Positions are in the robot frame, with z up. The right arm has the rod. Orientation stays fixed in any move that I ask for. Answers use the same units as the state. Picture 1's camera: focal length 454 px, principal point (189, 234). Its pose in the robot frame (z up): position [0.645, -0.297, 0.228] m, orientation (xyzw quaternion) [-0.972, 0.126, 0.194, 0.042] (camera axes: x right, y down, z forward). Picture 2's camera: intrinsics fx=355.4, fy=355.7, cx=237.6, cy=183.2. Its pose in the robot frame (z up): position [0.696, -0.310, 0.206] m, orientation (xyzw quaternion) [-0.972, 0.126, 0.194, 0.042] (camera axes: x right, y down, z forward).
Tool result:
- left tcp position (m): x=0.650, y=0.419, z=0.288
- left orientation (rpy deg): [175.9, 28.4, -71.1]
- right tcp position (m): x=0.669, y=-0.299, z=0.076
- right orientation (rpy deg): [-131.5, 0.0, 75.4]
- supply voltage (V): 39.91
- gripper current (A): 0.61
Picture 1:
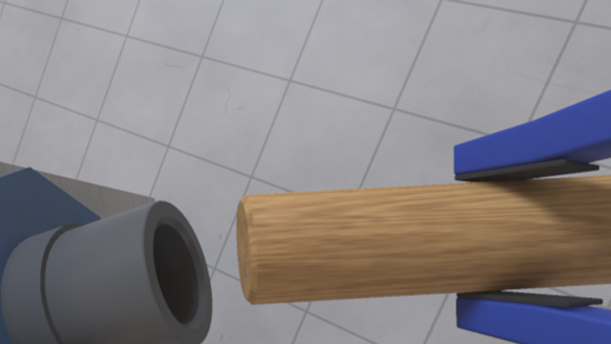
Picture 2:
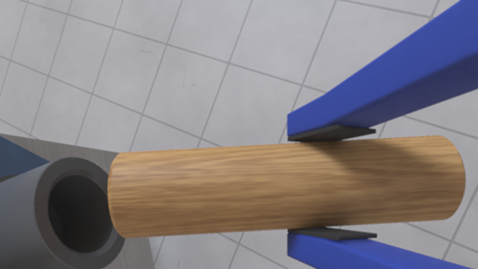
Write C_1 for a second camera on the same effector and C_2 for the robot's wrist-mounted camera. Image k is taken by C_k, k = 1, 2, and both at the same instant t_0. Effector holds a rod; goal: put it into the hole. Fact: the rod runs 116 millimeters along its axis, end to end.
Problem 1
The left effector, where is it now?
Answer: x=0.650, y=0.419, z=0.288
